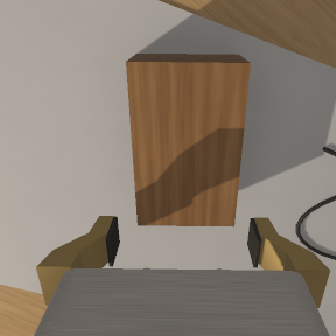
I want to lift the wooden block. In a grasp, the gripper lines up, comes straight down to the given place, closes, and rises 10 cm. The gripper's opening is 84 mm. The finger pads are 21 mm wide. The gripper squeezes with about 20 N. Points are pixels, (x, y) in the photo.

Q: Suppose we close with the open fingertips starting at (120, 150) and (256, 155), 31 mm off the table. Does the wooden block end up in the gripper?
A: Yes
